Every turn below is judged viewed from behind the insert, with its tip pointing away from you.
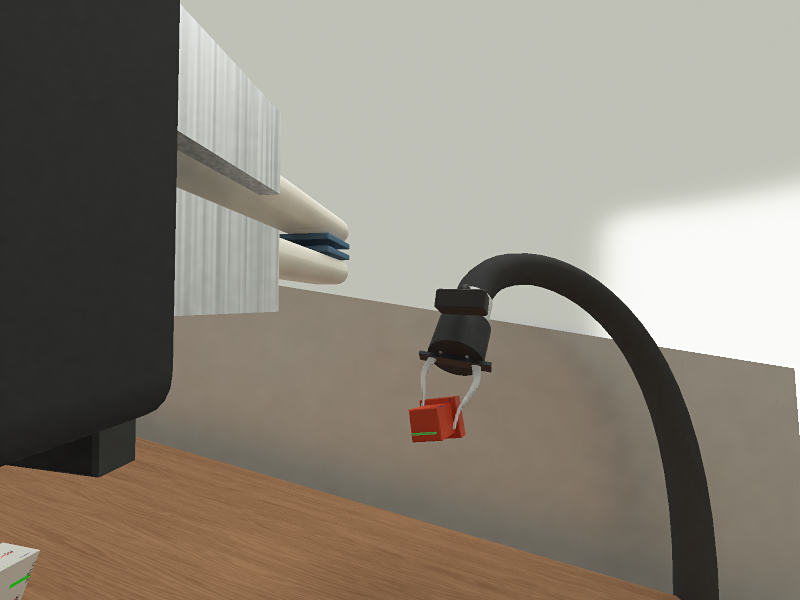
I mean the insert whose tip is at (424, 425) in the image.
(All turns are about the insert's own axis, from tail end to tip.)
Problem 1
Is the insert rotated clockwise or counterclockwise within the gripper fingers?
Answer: clockwise
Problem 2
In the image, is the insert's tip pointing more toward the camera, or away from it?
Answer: toward
